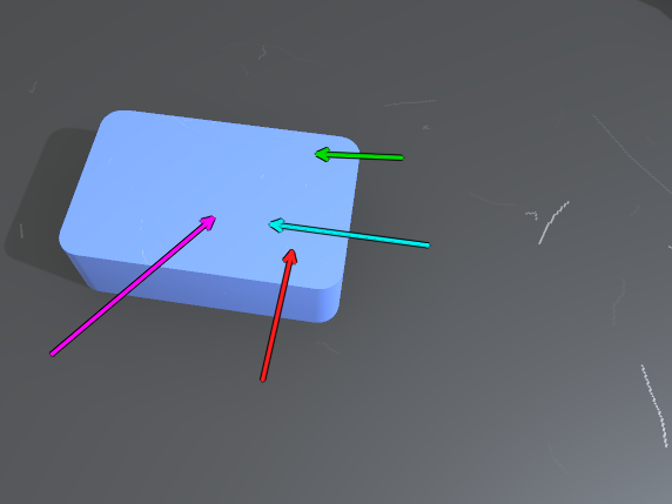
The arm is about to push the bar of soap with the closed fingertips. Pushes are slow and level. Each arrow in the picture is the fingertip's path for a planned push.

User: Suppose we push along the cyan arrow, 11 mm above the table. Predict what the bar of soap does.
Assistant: It slides along with almost no turn.
